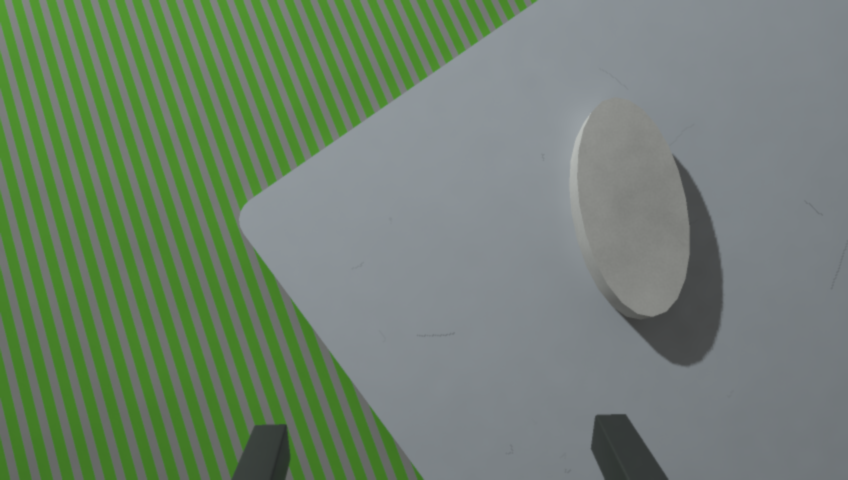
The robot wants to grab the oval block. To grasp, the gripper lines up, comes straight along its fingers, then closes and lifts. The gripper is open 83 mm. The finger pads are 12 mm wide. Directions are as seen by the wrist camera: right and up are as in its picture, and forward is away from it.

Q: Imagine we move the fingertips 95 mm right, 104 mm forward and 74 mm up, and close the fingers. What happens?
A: The fingers miss it, and close on air.

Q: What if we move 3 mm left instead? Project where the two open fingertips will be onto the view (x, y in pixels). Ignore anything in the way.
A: (277, 442) and (581, 432)

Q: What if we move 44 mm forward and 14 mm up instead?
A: (319, 356) and (555, 350)

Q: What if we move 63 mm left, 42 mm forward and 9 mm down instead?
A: (135, 424) and (376, 417)
